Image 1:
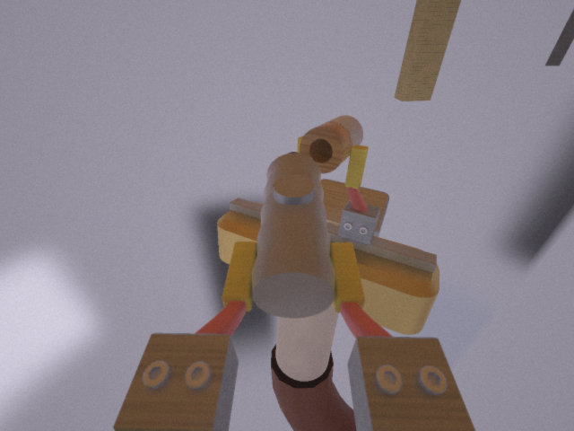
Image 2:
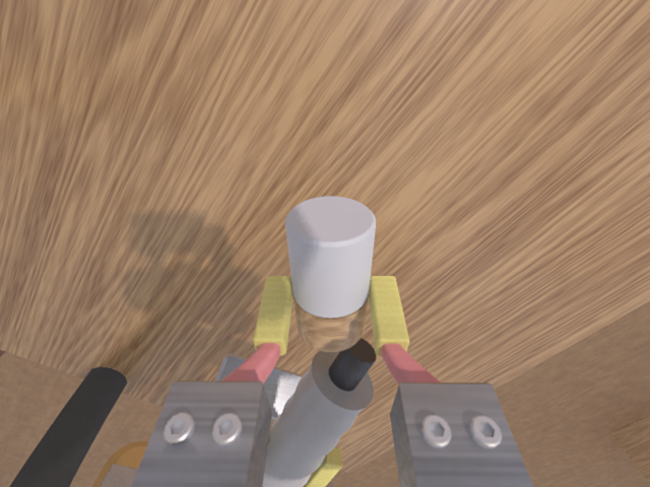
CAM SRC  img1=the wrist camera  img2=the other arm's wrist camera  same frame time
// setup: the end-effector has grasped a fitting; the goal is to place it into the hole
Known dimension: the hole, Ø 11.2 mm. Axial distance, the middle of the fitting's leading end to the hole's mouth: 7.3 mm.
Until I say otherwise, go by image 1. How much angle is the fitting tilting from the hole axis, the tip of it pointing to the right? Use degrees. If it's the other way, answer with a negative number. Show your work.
Tip at x=293, y=161
50 mm back along its center line: x=293, y=241
If it were straight, that would be at x=224, y=205
The difference has a component of 59.7 px to the right
At about 2.82 px/mm, that's 59.7 / 2.82 = 21.2 mm
Its back end leans asin(21.2 / 50) = 25° that way, so its tip points to the left
Answer: -25
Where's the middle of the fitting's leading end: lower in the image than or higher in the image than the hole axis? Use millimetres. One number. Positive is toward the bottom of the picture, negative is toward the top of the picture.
4.3
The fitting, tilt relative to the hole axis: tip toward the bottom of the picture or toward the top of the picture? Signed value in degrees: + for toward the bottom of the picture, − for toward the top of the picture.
-12
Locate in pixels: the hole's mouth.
x=320, y=151
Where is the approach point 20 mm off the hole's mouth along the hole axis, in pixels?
x=302, y=163
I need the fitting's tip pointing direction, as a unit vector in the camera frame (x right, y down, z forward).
[0.02, -0.65, 0.76]
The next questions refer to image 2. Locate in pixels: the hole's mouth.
x=330, y=321
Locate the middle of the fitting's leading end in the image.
x=362, y=349
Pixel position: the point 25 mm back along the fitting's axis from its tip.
x=327, y=398
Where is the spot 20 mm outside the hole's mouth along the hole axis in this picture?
x=330, y=358
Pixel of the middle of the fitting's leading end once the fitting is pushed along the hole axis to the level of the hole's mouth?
x=363, y=335
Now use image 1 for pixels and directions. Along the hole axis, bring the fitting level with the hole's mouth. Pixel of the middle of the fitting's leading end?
x=300, y=157
